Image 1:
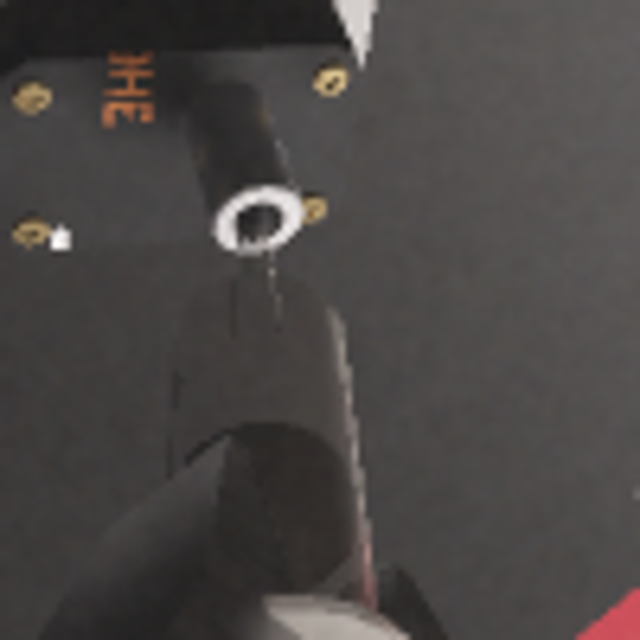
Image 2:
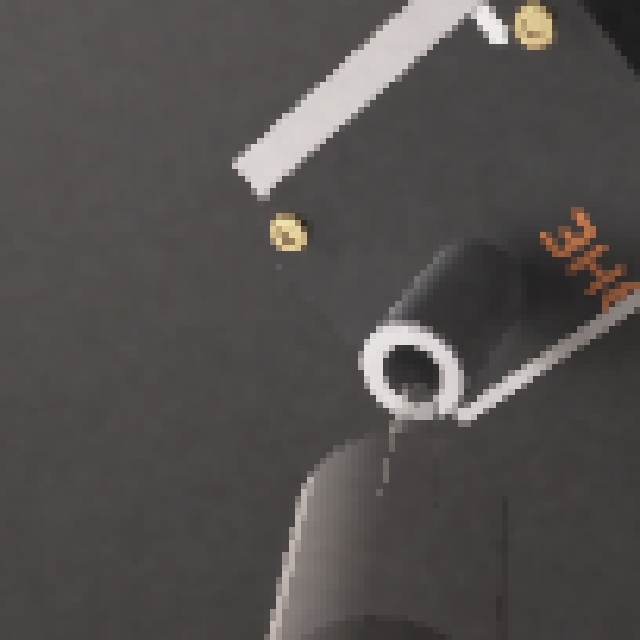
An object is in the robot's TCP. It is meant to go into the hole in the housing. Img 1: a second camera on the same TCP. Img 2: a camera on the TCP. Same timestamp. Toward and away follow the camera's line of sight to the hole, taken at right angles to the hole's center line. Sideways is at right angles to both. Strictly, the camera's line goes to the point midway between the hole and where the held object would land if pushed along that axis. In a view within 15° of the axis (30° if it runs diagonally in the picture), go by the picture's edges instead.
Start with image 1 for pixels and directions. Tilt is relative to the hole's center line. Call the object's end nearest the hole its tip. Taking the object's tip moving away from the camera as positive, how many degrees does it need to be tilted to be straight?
-15°
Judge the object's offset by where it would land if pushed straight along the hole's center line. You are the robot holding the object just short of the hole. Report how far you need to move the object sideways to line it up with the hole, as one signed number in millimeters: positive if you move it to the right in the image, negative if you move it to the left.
+1.4 mm
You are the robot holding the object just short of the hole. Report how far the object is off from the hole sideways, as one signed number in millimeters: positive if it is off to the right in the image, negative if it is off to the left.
-1.4 mm
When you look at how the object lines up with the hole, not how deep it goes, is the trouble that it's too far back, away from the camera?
No
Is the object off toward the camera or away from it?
toward
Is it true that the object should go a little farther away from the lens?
Yes
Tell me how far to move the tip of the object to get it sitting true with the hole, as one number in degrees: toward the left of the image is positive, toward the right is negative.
8°
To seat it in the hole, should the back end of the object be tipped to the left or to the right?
right
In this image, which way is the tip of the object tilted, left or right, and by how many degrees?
Right, 8 degrees
